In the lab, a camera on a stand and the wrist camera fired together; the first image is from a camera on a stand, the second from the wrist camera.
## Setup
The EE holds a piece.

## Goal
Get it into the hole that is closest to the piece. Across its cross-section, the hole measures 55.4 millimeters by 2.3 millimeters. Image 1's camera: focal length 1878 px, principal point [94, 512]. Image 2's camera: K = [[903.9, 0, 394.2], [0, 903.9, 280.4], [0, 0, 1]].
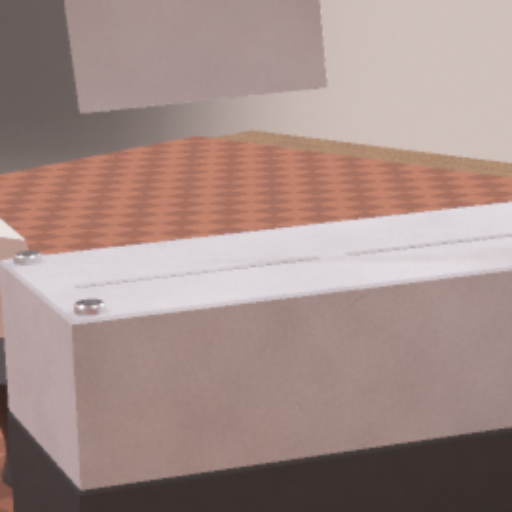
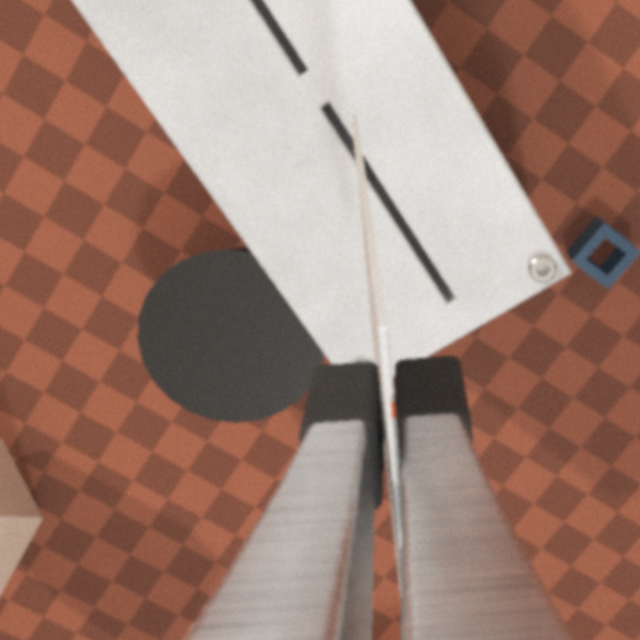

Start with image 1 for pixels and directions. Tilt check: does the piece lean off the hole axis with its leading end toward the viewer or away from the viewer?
Away
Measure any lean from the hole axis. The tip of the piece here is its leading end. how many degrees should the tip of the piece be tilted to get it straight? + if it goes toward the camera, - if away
+2°
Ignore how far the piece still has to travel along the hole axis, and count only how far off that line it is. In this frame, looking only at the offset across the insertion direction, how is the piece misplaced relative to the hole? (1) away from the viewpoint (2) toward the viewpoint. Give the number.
1
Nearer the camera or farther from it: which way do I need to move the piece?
Nearer the camera.
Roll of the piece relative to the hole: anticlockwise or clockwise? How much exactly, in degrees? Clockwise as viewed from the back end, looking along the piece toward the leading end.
Clockwise, 28°
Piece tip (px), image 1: [202, 100]
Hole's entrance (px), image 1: [198, 271]
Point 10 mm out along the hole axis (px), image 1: [196, 226]
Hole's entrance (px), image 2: [391, 207]
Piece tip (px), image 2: [366, 252]
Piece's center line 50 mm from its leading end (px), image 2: [382, 383]
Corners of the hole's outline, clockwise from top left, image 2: [320, 108], [329, 103], [456, 299], [448, 304]
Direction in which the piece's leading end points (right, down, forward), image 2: [-0.07, -0.40, 0.91]
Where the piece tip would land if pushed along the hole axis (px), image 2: [367, 204]
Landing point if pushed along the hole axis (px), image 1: [206, 266]
